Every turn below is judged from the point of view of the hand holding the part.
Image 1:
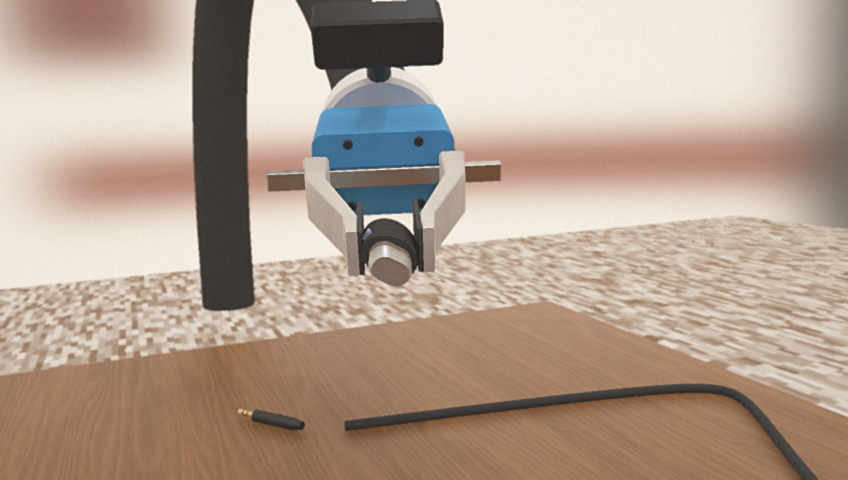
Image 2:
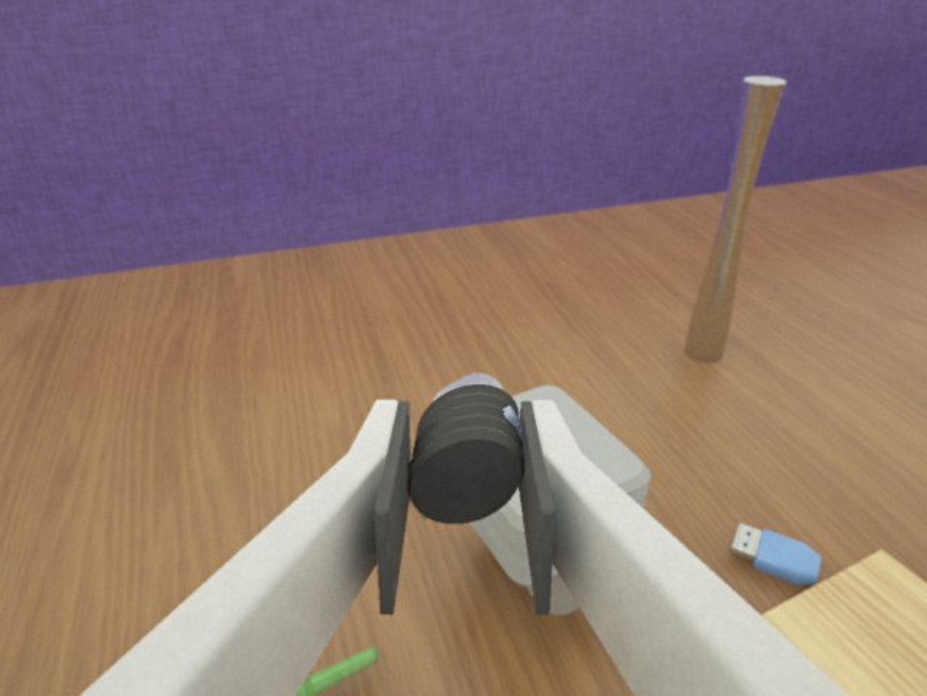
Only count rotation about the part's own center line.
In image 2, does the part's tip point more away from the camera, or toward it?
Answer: Away
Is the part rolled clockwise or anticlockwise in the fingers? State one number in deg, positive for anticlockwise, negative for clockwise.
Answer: 31
